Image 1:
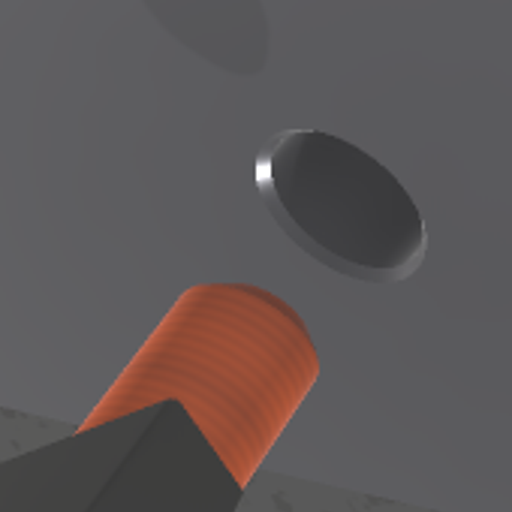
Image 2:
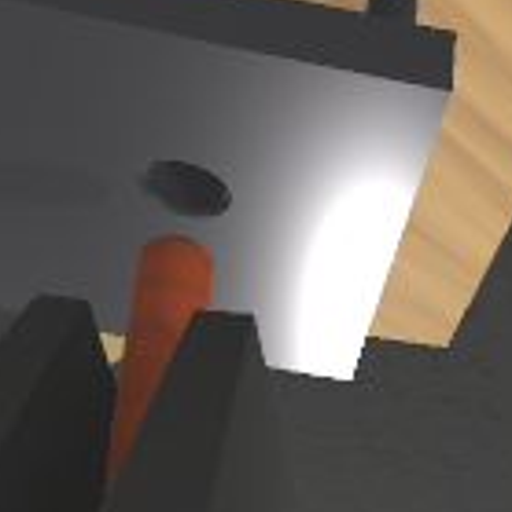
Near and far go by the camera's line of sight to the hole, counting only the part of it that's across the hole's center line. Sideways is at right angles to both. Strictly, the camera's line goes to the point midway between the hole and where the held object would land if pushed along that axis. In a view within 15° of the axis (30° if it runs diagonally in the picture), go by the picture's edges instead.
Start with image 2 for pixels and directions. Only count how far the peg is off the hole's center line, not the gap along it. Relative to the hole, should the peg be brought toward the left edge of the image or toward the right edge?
It should be brought toward the left edge.
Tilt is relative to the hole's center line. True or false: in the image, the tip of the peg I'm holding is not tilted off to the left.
False
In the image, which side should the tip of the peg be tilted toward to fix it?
Right
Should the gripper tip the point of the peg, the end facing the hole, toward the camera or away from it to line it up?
Toward the camera
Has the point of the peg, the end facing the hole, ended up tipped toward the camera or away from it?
Away from it
